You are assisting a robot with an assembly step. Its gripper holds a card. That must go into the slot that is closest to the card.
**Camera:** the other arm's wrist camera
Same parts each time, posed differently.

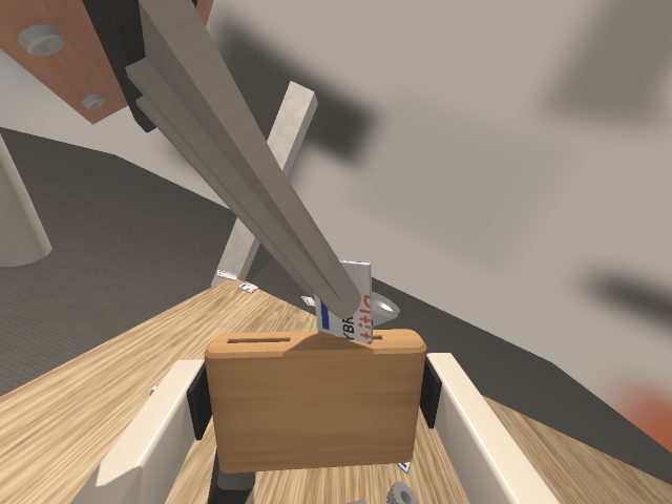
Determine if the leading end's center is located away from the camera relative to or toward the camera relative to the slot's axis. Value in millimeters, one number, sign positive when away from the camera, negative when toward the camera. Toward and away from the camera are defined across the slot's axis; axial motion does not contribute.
-1.2
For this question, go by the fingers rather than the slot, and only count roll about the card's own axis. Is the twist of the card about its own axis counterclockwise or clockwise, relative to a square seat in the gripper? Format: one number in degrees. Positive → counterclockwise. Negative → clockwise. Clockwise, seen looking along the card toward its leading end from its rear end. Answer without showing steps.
28
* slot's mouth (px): (352, 337)

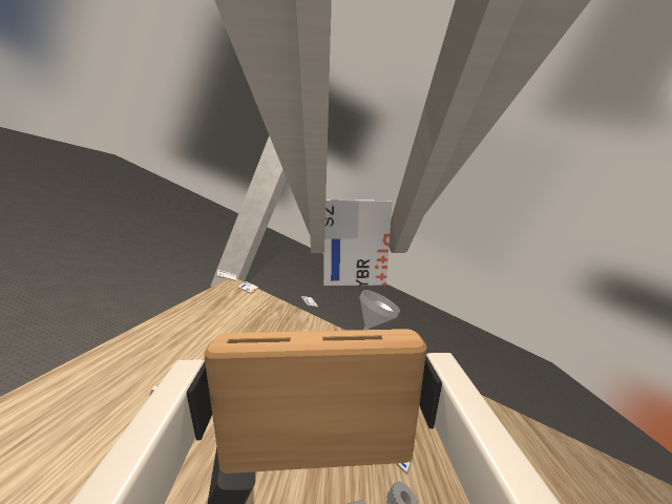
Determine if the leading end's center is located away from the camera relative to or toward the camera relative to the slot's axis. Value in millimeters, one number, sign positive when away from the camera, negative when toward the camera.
0.0
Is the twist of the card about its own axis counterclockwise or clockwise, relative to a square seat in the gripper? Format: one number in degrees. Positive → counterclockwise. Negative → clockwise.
0
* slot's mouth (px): (352, 337)

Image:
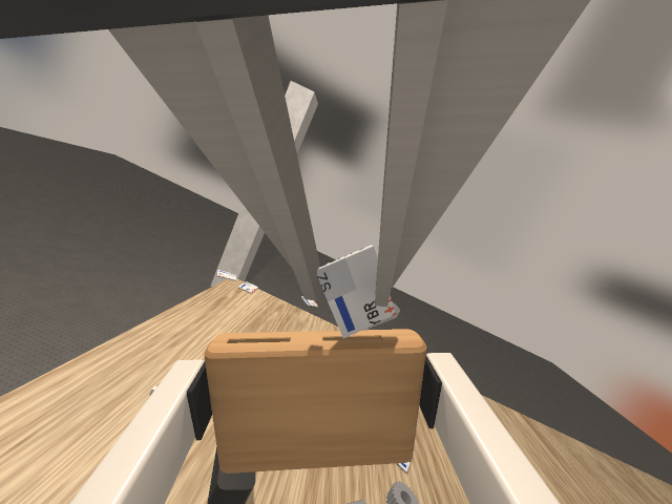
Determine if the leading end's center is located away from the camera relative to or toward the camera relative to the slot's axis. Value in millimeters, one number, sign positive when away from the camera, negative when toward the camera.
3.2
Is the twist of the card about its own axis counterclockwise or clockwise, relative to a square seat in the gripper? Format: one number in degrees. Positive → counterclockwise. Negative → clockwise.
23
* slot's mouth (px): (352, 337)

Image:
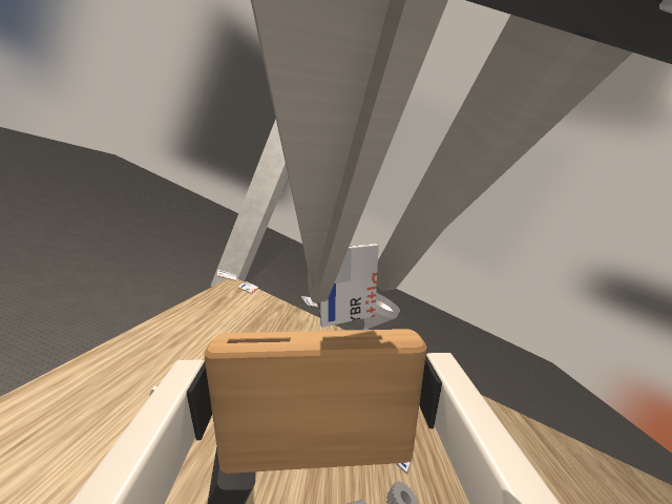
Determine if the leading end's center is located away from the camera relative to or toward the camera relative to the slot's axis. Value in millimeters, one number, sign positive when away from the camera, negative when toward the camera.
3.6
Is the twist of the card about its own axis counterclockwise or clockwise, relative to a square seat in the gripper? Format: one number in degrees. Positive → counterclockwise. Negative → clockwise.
0
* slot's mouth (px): (352, 337)

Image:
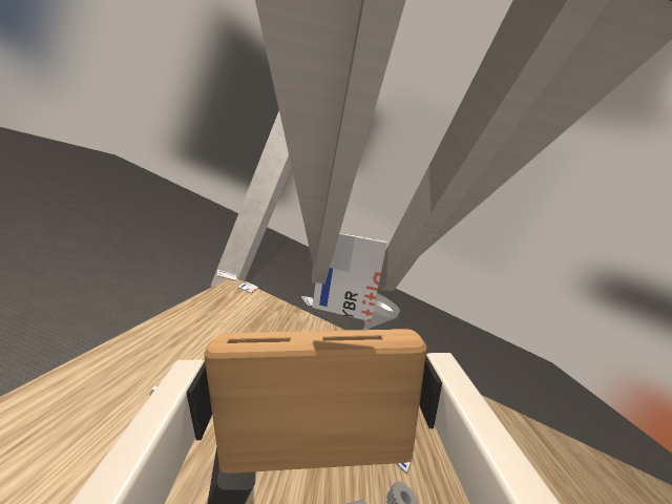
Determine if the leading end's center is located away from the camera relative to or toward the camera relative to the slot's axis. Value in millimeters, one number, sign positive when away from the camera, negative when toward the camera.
0.3
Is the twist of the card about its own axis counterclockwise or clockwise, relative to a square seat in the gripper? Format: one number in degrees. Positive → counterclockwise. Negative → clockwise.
-18
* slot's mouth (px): (352, 337)

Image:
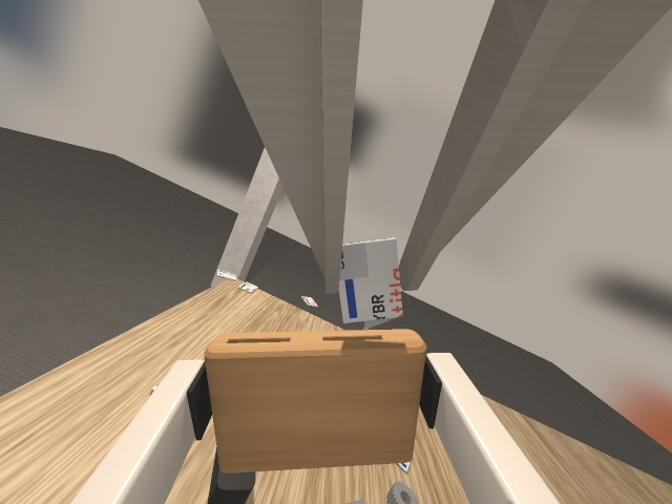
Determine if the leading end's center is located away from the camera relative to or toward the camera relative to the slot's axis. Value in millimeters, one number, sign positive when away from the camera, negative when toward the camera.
2.1
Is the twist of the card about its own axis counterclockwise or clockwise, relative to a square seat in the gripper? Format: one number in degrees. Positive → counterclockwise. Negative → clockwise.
-5
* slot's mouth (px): (352, 337)

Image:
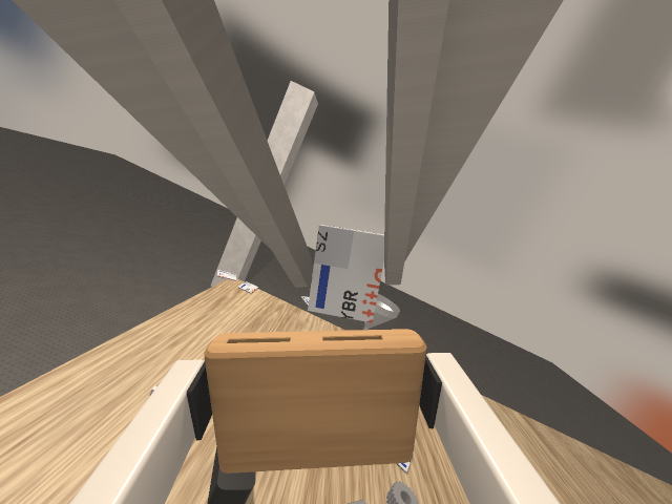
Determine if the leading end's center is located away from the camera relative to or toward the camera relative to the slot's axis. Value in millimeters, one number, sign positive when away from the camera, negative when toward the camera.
-7.5
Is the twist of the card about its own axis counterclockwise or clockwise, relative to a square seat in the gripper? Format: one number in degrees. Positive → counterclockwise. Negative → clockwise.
1
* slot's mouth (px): (352, 337)

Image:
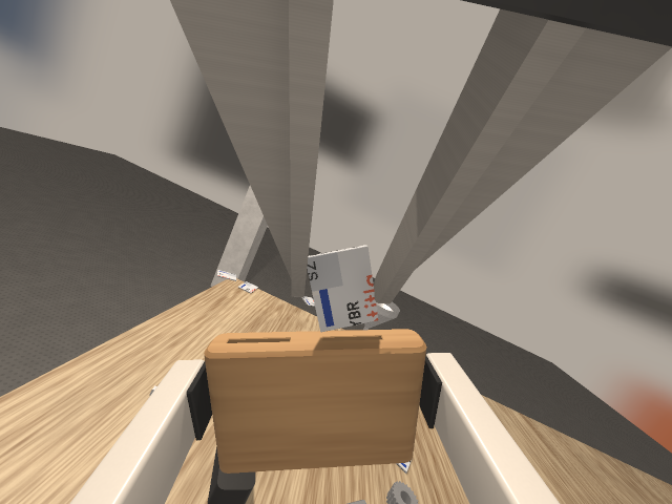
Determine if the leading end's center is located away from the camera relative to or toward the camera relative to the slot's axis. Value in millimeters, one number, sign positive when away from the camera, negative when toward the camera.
1.3
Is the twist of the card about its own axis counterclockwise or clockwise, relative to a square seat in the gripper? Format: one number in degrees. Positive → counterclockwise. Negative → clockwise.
1
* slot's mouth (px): (352, 337)
